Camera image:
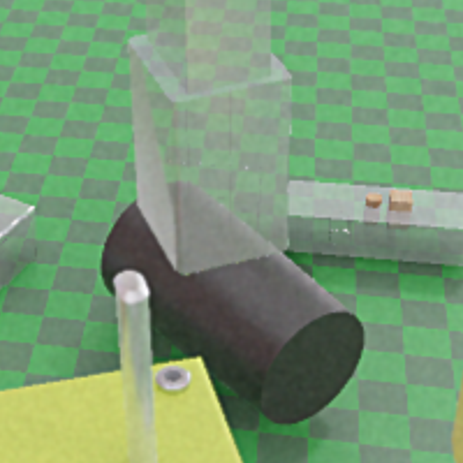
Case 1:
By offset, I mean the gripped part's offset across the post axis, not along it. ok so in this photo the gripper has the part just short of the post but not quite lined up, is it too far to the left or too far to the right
too far to the right

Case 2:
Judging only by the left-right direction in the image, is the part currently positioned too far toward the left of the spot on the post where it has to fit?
No

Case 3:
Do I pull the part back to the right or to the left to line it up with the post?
left

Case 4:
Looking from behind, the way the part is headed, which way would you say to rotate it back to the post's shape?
Clockwise.

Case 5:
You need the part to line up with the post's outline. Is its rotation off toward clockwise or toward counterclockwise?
It's off toward counterclockwise.
